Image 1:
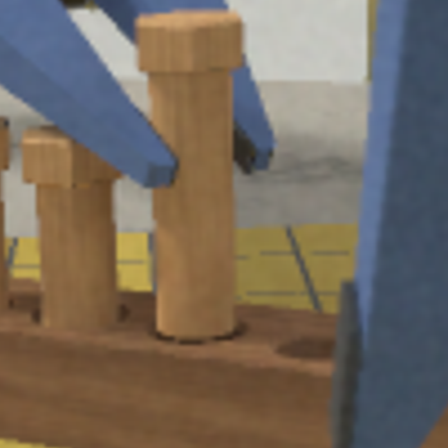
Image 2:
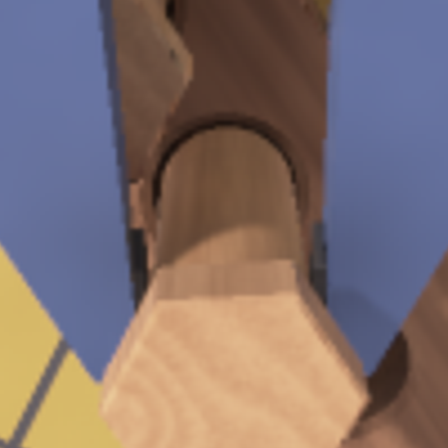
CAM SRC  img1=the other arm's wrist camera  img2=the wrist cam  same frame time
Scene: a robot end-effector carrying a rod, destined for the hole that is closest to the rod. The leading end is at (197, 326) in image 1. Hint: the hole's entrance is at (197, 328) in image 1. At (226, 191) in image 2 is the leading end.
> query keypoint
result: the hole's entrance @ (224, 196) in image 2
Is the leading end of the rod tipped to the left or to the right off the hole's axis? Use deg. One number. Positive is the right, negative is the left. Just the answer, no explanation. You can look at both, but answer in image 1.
0.0
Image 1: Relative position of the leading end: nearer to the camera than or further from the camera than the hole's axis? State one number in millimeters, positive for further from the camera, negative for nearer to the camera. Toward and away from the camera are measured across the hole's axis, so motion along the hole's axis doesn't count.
+0.7
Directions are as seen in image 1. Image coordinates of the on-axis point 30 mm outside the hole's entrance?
(193, 175)
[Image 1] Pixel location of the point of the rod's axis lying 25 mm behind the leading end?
(193, 200)
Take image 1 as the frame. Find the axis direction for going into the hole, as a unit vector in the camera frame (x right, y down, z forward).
[0.05, 0.93, 0.35]
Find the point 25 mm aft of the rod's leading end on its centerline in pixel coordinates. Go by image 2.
(229, 265)
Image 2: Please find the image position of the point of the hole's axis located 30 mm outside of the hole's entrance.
(227, 288)
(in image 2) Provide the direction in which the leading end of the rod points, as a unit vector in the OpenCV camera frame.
[0.02, -0.40, 0.91]
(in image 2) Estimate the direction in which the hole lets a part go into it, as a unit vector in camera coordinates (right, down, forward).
[0.02, -0.40, 0.91]
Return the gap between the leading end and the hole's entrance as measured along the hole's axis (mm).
0.2
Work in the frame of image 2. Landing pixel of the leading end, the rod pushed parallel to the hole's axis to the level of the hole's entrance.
(226, 191)
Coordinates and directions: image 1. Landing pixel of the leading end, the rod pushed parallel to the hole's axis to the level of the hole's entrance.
(197, 327)
